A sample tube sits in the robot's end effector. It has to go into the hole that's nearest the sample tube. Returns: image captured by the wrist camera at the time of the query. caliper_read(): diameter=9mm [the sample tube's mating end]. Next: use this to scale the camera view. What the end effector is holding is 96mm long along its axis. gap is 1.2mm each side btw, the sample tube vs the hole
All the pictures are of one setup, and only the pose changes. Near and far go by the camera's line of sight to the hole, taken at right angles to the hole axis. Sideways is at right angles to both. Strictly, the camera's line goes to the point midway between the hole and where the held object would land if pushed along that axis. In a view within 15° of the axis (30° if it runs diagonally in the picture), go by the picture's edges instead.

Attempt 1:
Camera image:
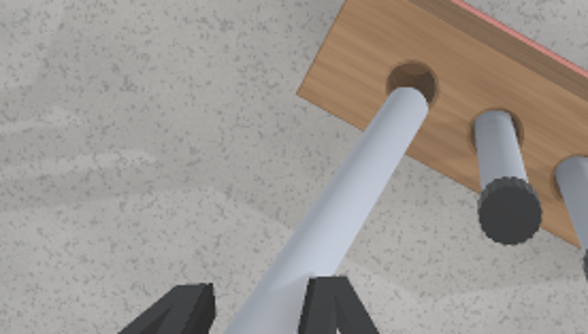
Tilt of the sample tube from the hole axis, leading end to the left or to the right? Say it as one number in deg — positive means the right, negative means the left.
12

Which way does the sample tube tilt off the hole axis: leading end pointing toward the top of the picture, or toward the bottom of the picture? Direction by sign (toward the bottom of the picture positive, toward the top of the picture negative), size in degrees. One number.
-11

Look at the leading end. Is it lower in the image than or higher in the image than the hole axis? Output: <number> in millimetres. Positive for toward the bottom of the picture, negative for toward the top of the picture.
0.6

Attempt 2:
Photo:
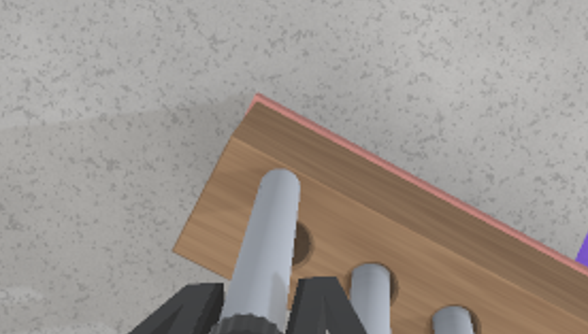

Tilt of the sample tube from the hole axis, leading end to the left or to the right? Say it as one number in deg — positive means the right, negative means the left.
-3

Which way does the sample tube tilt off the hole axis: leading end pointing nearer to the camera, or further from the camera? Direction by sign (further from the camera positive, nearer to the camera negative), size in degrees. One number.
3

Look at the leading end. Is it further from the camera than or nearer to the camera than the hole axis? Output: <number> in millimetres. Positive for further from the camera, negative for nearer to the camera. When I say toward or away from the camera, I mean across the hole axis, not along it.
-13.0

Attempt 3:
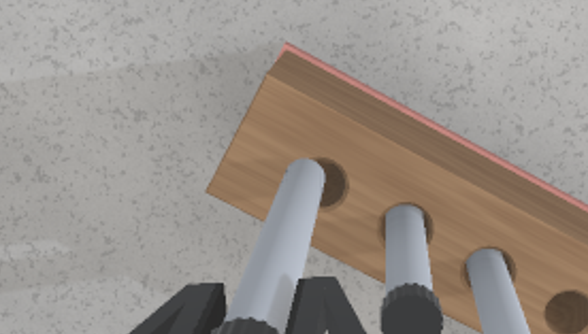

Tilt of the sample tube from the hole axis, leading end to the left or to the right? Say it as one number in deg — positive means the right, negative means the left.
0

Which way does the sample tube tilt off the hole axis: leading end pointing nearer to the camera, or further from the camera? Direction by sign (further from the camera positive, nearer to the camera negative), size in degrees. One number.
0

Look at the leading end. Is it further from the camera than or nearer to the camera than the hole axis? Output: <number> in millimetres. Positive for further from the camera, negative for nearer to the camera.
-1.9

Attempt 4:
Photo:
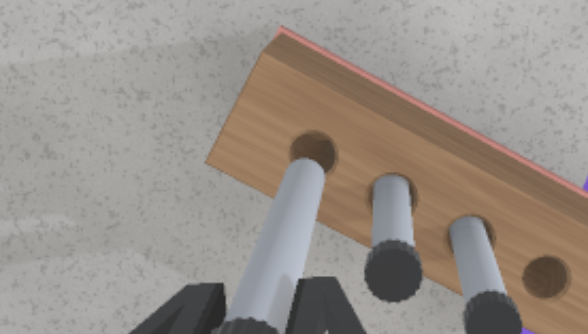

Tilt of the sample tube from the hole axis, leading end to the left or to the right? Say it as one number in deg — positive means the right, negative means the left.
0

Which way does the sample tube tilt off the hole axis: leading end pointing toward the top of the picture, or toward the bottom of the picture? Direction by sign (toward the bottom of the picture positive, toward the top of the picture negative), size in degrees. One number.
0

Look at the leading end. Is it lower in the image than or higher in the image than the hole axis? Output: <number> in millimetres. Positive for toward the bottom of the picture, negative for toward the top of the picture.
0.0

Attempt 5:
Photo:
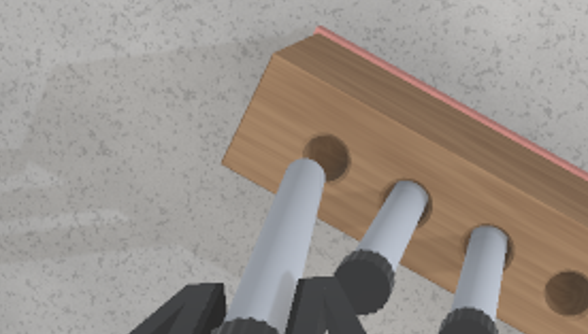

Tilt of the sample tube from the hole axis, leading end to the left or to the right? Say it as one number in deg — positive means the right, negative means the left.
-10

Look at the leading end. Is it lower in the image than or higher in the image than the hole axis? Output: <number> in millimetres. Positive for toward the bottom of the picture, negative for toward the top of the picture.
0.0
